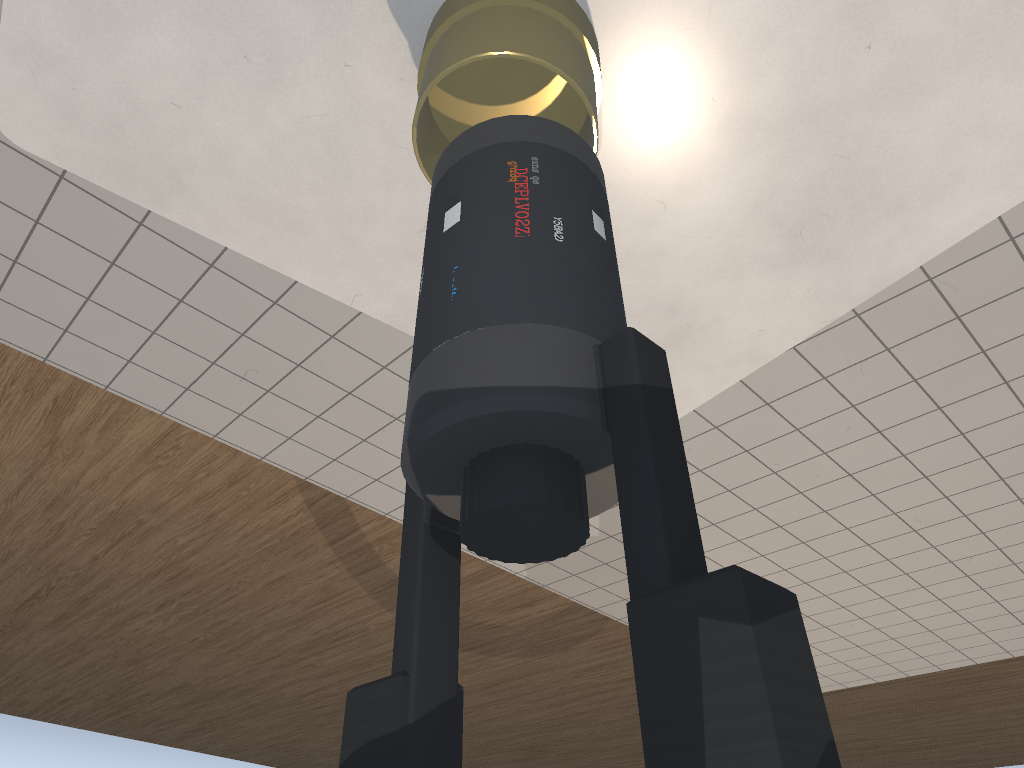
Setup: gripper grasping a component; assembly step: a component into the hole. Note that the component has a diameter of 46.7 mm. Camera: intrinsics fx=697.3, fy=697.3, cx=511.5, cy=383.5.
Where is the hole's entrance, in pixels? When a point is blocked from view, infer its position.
(504,145)
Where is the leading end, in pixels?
(518,190)
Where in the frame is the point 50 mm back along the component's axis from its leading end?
(520,323)
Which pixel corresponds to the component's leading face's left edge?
(439,186)
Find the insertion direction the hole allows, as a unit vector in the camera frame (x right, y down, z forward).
[0.04, -0.77, 0.63]
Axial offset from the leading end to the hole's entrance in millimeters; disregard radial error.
15.3 mm
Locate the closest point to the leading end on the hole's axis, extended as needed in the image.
(502,177)
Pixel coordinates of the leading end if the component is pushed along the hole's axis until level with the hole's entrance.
(520,158)
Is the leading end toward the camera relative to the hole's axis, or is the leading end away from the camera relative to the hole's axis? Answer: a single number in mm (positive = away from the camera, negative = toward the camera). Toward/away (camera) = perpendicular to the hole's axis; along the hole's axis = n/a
+3.8
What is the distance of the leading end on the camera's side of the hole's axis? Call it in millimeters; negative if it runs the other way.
-3.8
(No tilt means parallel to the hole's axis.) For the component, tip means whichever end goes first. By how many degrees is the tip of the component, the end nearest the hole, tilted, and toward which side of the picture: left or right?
3° to the left
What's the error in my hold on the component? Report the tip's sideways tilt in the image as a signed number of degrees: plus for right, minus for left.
-3°
